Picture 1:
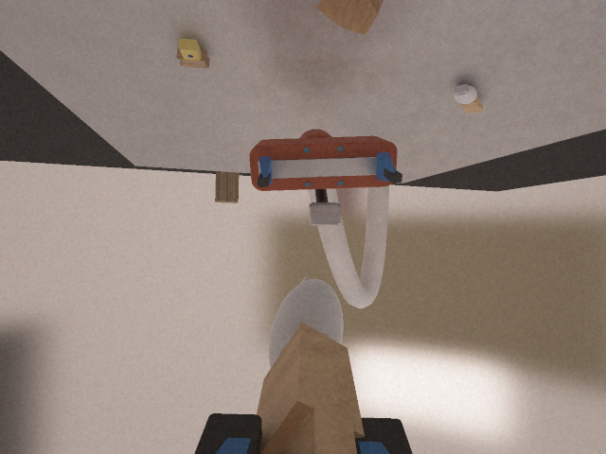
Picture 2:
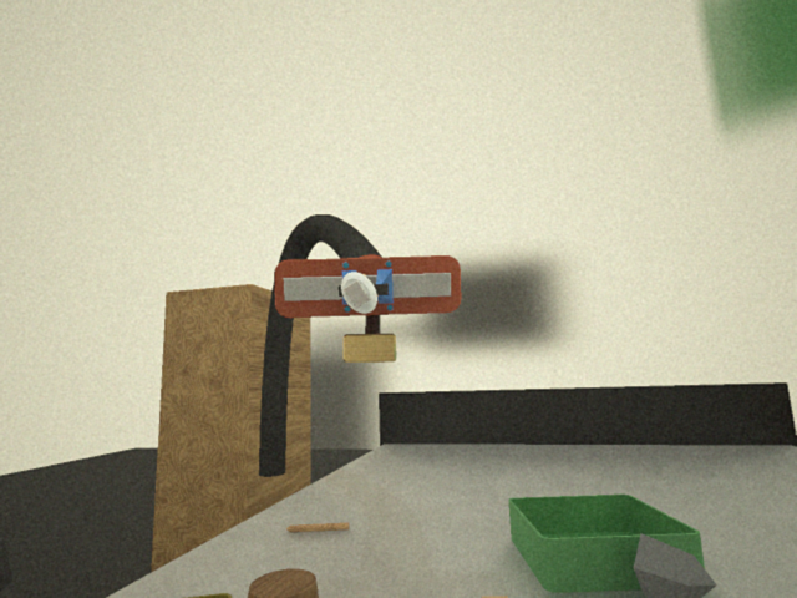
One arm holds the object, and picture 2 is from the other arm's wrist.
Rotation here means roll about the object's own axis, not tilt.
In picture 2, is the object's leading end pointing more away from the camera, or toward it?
toward
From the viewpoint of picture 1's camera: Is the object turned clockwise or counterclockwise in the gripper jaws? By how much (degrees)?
clockwise, 30°
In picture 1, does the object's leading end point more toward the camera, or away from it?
away
